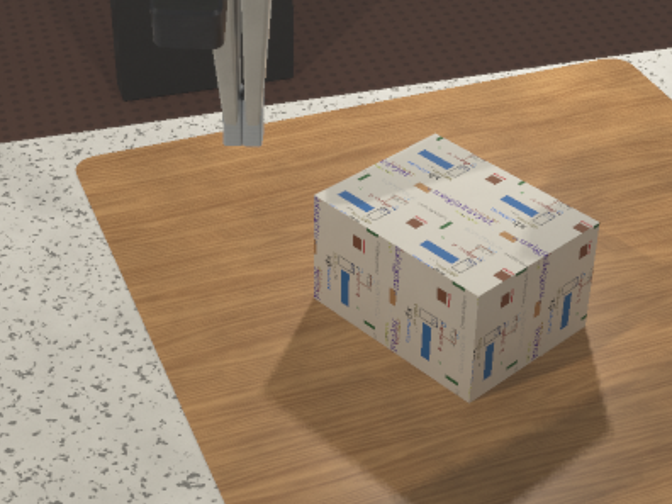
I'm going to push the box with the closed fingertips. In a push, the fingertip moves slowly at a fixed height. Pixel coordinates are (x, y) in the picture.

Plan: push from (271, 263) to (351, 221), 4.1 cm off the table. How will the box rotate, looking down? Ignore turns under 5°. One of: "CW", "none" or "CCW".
CW
